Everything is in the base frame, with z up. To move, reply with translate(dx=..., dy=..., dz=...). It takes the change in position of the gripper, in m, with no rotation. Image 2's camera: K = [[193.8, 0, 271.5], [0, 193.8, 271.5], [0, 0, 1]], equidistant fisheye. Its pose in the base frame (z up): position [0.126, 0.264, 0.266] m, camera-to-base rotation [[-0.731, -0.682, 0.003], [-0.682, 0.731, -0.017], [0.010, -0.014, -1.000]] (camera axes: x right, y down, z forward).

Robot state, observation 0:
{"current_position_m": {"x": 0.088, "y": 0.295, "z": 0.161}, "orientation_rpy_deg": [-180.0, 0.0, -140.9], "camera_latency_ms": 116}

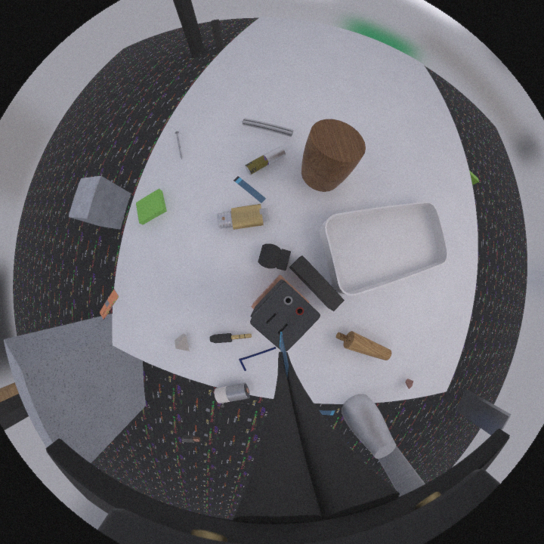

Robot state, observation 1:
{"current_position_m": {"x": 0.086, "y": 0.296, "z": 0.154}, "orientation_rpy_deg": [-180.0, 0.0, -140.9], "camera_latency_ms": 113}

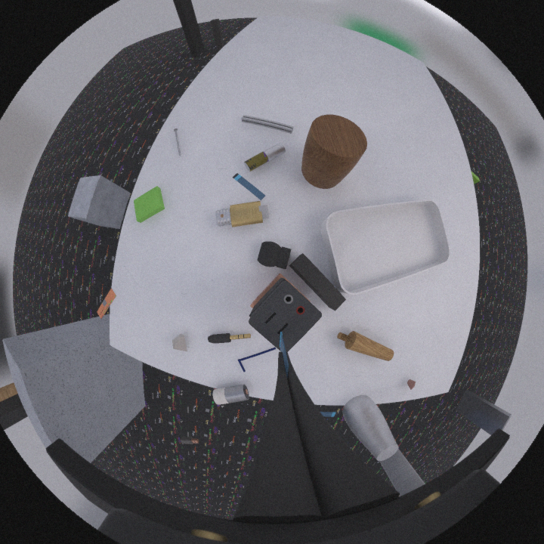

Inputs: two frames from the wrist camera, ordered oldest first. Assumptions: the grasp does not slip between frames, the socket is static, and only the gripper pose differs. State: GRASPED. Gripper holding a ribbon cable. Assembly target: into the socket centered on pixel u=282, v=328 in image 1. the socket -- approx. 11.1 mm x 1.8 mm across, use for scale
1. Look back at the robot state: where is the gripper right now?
{"x": 0.086, "y": 0.296, "z": 0.154}

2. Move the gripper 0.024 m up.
translate(dx=0.000, dy=0.000, dz=0.024)

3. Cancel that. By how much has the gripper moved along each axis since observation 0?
{"x": -0.002, "y": 0.001, "z": -0.007}

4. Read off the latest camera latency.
113 ms
